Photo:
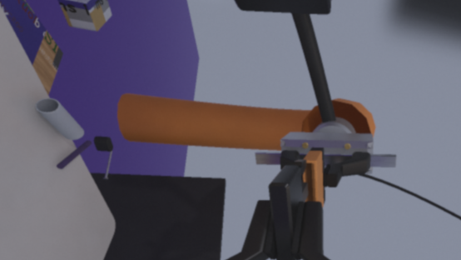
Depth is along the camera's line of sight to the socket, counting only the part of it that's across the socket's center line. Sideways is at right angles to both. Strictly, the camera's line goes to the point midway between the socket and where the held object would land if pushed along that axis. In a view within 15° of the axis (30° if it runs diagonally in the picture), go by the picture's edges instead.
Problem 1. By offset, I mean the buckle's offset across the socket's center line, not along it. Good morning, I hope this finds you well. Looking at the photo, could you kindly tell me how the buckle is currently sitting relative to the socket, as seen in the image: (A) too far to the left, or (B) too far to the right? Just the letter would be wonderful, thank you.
A
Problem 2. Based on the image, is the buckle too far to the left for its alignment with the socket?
Yes
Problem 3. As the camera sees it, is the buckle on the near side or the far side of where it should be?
the near side
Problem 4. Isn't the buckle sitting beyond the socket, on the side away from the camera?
No
